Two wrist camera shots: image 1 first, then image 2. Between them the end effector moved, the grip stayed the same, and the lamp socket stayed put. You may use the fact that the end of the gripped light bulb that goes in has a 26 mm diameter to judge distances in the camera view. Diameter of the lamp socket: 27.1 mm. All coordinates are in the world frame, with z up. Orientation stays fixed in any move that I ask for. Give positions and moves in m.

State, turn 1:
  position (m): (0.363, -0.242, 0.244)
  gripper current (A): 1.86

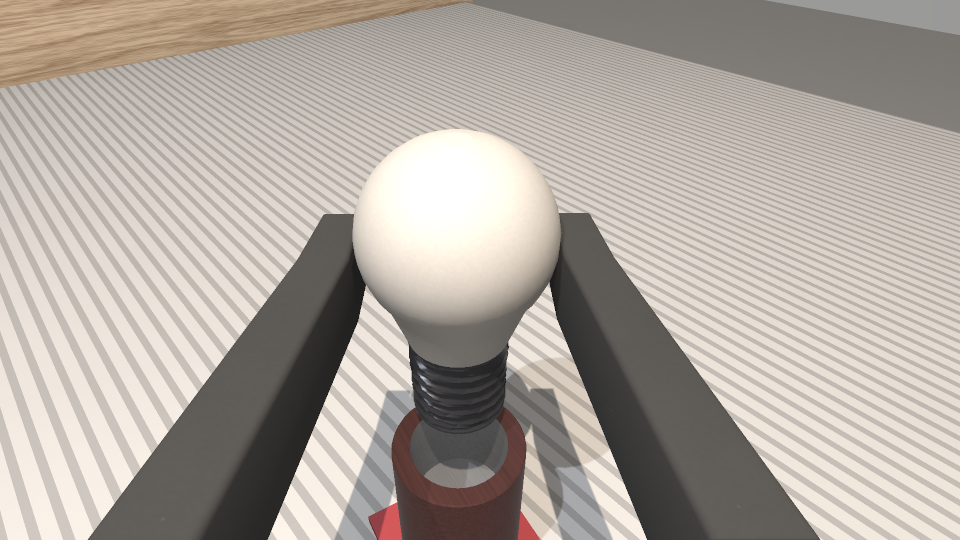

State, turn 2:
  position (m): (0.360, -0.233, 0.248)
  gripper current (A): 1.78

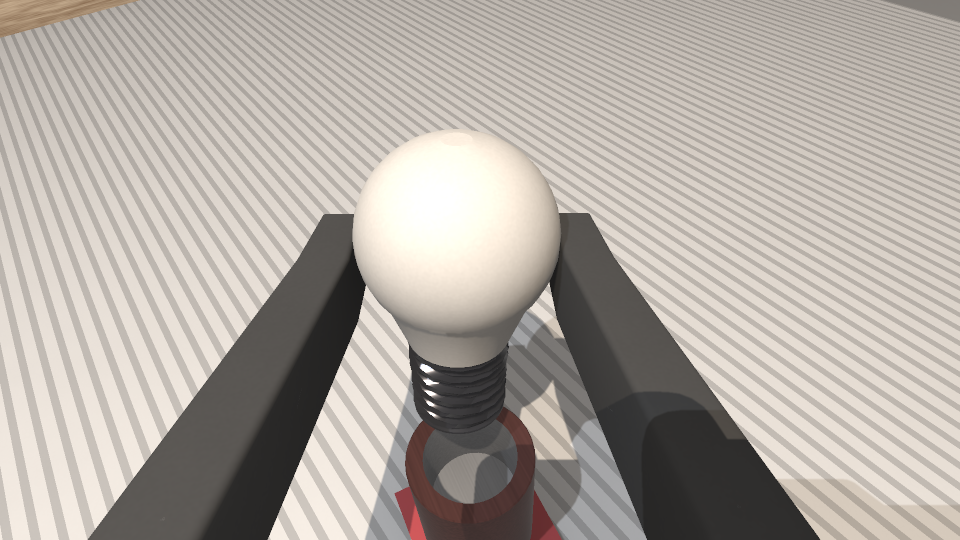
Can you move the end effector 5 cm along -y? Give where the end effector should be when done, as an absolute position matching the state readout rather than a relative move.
(0.360, -0.283, 0.248)
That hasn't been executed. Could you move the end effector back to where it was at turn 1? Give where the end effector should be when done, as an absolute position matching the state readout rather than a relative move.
(0.363, -0.242, 0.244)
